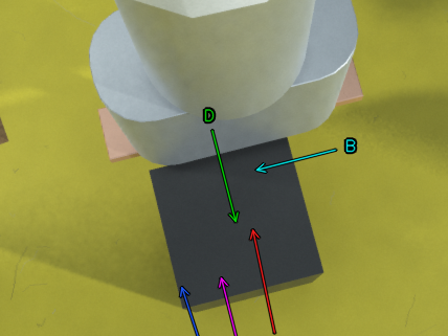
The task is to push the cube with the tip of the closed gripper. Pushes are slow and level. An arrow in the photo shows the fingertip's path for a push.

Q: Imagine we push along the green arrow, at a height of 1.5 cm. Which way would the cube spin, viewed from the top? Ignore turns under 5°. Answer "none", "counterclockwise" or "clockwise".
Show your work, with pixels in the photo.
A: The push goes from (212, 130) to (235, 221).
In the photo, it goes mostly down.
The center of mass is at (237, 231). Projected to the push's height, it's at (238, 235).
The push's line passes through the center of mass.
Pushing down, through the center of mass, slides it with almost no turn.
Answer: none
